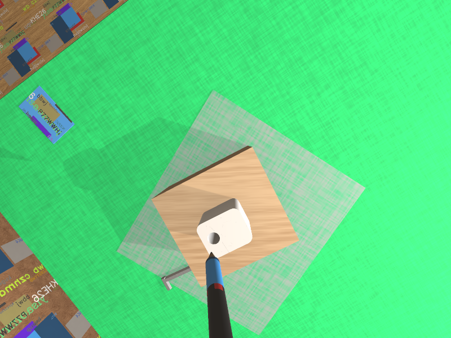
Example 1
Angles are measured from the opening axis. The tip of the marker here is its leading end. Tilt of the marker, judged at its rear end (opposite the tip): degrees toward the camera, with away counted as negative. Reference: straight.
3.3°

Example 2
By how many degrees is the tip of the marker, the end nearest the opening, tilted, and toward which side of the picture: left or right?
6.8° to the left
